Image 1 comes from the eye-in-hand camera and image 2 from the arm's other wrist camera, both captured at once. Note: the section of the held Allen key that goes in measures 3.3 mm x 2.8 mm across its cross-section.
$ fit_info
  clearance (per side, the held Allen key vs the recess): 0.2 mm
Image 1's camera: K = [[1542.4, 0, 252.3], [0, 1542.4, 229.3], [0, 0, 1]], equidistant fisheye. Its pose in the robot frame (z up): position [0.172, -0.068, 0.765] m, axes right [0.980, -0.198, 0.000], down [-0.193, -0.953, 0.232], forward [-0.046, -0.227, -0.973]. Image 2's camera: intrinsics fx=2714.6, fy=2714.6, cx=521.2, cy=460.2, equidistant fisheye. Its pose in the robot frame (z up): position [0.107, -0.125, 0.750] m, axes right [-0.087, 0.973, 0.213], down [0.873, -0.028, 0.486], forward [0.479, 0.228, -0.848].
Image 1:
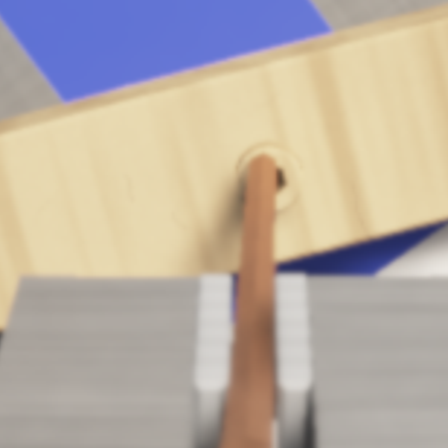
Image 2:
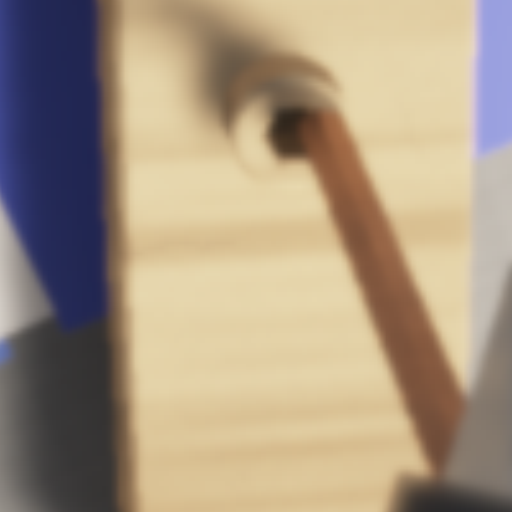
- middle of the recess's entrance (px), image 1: (269, 181)
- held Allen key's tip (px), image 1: (262, 166)
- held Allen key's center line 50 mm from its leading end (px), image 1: (256, 297)
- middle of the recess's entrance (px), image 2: (292, 135)
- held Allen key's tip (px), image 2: (323, 130)
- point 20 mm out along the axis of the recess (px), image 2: (345, 281)
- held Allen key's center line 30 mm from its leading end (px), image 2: (414, 354)
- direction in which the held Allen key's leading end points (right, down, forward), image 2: [-0.21, -0.47, 0.86]
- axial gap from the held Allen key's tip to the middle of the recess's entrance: 0 mm
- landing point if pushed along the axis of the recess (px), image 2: (323, 129)
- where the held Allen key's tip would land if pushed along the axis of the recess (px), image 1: (262, 166)
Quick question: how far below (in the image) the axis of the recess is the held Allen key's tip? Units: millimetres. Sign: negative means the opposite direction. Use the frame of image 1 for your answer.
-2
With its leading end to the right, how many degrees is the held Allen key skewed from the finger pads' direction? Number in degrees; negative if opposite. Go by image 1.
1.0
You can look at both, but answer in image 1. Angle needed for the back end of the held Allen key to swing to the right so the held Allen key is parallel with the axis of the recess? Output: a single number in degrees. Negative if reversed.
1.0
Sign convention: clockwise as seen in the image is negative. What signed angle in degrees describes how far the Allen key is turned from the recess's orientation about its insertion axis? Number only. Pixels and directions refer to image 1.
-14.7
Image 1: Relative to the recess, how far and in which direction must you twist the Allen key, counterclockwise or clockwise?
Twist it 14.7° counterclockwise.
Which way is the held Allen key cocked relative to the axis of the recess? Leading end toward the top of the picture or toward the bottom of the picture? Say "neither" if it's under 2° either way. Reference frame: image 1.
neither
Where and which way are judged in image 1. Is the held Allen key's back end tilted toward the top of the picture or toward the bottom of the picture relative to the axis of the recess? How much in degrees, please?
down, 0.3°
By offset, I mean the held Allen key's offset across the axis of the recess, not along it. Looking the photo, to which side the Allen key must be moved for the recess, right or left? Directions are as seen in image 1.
Right
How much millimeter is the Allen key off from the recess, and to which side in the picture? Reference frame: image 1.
1 mm to the left
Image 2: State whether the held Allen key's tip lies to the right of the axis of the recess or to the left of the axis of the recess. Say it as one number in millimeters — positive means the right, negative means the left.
2
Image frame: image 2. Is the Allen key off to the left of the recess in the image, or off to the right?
It's off to the right.
